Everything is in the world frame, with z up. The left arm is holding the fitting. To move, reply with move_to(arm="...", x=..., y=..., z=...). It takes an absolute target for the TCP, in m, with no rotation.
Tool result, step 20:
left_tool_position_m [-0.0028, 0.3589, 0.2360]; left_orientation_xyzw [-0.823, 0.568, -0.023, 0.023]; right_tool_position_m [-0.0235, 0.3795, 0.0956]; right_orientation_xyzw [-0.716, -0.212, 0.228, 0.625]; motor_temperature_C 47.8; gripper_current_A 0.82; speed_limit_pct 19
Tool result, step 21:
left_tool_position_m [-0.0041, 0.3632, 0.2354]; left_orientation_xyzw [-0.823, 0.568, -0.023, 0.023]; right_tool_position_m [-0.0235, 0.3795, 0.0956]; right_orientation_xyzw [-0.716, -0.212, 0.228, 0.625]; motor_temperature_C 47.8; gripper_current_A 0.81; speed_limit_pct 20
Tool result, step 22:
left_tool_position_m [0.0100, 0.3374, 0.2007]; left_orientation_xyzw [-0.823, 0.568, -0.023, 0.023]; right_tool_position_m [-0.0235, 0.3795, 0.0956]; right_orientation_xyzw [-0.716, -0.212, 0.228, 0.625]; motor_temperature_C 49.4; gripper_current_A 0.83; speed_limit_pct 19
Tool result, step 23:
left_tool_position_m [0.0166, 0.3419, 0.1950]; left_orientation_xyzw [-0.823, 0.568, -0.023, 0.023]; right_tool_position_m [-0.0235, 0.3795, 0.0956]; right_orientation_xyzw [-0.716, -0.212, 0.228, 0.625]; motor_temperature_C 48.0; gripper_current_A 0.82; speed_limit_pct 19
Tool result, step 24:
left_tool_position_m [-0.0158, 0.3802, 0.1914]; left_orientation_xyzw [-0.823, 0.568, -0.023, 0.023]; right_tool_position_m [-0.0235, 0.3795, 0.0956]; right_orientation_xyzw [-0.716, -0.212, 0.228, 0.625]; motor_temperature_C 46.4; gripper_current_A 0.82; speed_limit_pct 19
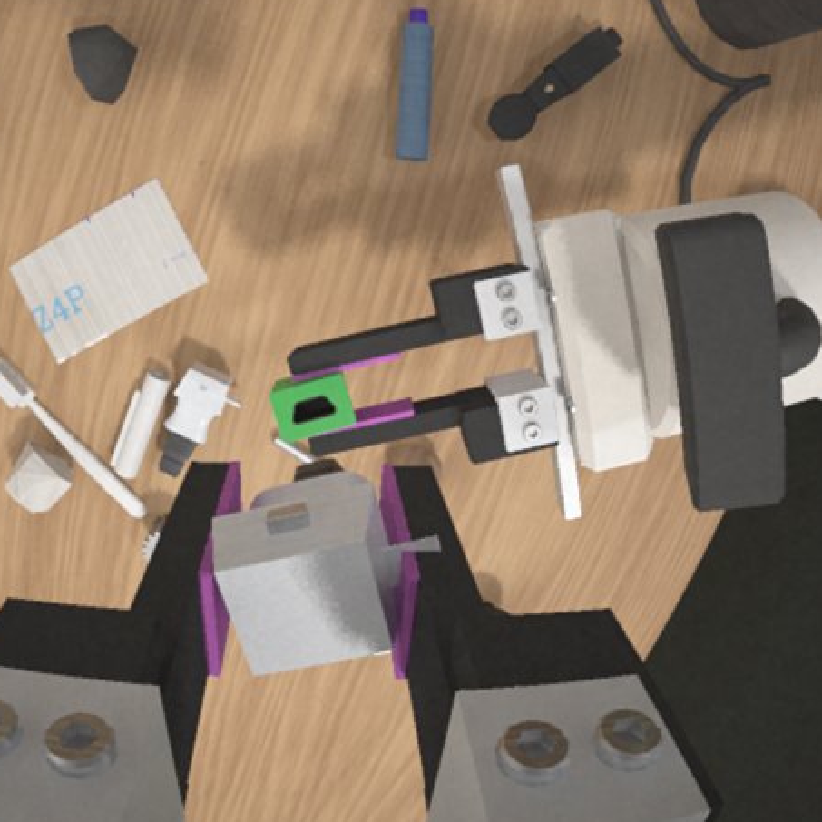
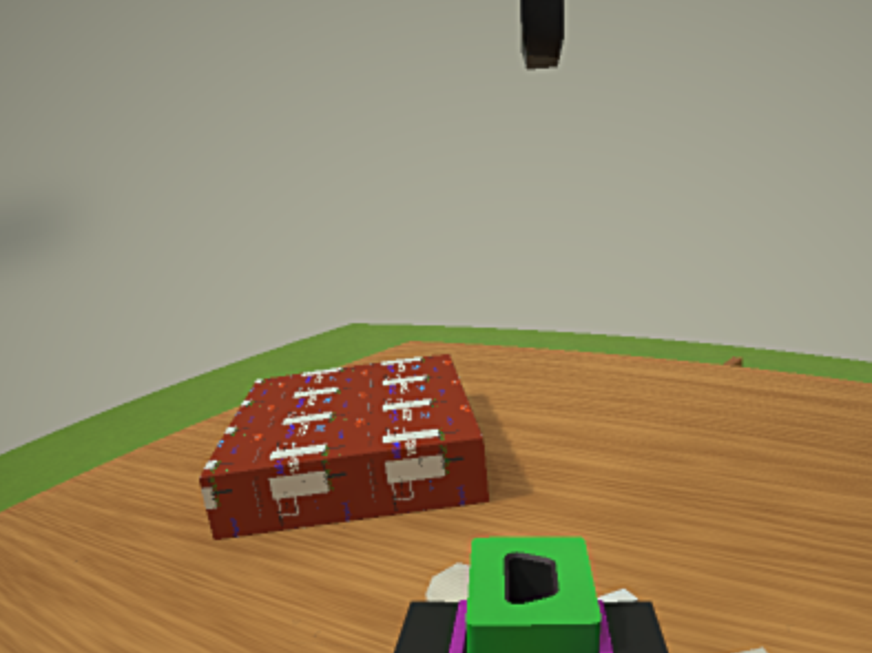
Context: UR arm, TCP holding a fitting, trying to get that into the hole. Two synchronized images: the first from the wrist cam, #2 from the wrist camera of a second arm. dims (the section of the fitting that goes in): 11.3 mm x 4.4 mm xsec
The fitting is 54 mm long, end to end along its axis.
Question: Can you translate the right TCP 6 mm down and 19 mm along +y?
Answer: move_to(arm="right", x=-0.0235, y=0.3985, z=0.0896)
